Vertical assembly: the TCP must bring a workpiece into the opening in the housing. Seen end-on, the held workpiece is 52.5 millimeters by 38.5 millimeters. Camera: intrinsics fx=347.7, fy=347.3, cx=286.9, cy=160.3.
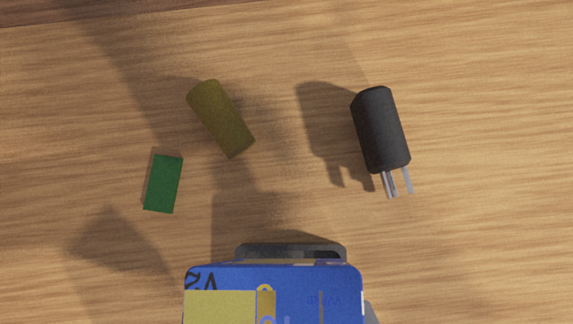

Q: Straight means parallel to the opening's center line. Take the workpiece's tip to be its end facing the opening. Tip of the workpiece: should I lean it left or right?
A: Left.

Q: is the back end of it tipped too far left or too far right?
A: left

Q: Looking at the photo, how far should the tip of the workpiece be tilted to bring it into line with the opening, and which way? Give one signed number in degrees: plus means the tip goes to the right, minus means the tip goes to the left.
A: -5°

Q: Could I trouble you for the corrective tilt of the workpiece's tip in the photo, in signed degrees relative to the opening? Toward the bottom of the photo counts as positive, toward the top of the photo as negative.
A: -5°

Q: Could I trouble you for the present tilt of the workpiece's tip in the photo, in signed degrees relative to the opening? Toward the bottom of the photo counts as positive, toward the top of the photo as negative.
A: +5°

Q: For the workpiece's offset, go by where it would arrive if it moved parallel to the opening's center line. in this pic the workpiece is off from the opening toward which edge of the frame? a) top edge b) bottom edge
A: a

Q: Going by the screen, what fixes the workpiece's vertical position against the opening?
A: Bring it lower
